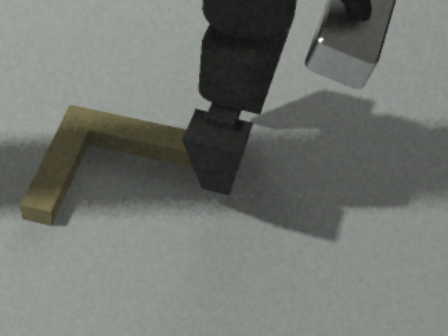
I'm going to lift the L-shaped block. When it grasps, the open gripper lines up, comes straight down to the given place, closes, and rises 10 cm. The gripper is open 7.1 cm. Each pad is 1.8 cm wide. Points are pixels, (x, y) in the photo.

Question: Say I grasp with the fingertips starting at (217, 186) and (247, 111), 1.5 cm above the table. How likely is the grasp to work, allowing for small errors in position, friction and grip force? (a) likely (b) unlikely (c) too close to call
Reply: c
